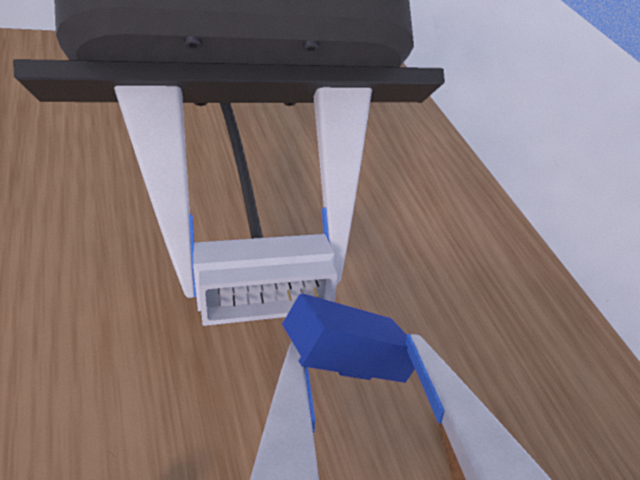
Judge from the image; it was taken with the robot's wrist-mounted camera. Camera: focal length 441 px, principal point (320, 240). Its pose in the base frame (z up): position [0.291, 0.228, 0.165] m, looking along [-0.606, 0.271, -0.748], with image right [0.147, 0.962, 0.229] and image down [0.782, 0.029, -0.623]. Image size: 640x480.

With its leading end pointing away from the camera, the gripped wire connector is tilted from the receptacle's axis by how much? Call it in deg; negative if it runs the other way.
-3
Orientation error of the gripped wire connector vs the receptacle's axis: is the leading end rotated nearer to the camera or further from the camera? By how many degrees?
nearer, 3 deg
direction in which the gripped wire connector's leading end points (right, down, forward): [-0.42, -0.45, 0.79]
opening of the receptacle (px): (270, 299)
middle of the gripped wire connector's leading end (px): (340, 321)
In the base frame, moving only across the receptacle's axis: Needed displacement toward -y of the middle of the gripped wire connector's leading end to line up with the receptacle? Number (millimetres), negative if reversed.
+19.3
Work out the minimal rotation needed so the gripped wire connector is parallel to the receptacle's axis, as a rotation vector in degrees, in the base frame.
[5, 1, -11]
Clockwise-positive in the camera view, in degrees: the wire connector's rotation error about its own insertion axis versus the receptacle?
30°
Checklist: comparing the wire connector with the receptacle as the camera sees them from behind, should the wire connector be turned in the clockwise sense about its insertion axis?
No
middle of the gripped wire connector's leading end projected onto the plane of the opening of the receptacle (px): (332, 301)
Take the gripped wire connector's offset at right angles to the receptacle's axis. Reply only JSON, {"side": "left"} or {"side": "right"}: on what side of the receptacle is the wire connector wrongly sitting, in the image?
{"side": "right"}
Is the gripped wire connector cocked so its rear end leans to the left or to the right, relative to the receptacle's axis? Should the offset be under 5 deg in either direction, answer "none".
right
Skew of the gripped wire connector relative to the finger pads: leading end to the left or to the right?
left
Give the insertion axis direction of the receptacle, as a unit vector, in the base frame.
[-0.92, 0.00, -0.39]
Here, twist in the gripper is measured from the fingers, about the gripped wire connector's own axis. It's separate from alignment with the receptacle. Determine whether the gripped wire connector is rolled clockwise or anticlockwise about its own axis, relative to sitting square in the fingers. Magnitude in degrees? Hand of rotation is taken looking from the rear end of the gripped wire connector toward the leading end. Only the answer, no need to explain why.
clockwise, 29 deg
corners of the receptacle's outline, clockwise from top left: (204, 289), (332, 278), (329, 308), (207, 321)
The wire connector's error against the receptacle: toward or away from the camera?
Away
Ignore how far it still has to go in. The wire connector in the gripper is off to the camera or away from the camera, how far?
Away from the camera, 8.2 mm.
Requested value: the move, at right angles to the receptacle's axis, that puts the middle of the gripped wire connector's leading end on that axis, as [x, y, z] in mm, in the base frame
[-0.4, -19.3, 0.9]
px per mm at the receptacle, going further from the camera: 2.7
